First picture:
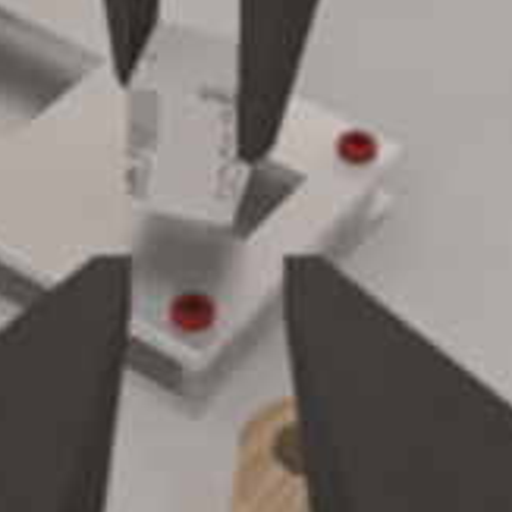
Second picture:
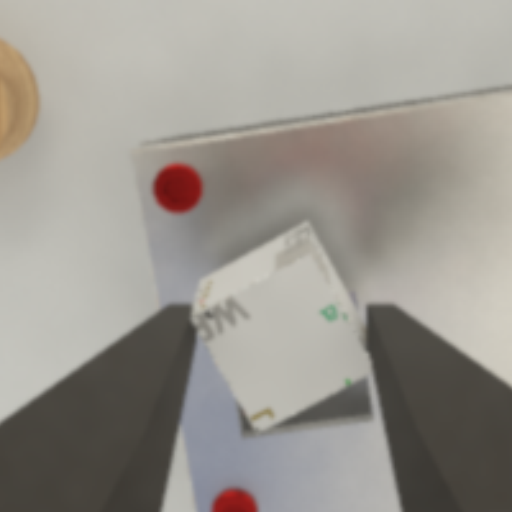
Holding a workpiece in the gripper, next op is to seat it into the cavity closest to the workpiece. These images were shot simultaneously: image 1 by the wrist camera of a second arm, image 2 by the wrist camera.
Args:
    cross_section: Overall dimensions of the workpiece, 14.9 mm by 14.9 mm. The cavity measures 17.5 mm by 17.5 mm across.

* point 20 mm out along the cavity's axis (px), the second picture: (293, 412)
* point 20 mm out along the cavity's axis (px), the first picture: (238, 75)
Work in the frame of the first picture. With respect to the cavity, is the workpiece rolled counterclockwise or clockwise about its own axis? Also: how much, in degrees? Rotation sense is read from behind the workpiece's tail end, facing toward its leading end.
20° counterclockwise
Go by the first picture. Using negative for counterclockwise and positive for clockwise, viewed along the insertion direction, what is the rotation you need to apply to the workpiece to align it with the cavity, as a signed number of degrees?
+20°
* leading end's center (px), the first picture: (190, 182)
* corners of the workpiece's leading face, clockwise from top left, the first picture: (152, 139), (254, 159), (230, 226), (124, 205)
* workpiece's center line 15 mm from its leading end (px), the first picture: (195, 97)
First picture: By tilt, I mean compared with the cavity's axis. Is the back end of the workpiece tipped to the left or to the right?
left
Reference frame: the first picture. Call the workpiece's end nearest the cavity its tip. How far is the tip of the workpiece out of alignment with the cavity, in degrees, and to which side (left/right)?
2 degrees, right
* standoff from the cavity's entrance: 7.4 mm
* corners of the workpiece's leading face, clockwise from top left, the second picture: (200, 279), (307, 221), (365, 326), (260, 382)
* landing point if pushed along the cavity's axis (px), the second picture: (285, 290)
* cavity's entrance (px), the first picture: (225, 183)
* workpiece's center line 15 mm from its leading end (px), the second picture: (283, 331)
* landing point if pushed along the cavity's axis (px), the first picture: (186, 220)
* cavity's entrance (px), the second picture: (297, 366)
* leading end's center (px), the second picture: (283, 303)
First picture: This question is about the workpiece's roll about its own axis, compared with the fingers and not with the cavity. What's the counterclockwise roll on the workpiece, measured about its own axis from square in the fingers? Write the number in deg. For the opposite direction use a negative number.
29
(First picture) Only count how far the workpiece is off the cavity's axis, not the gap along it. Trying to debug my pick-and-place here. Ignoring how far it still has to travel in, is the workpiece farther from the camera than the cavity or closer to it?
Closer
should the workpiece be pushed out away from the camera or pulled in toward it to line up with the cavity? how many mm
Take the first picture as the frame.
pushed out away from the camera, 8.8 mm
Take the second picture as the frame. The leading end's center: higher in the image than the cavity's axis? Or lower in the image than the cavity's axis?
higher
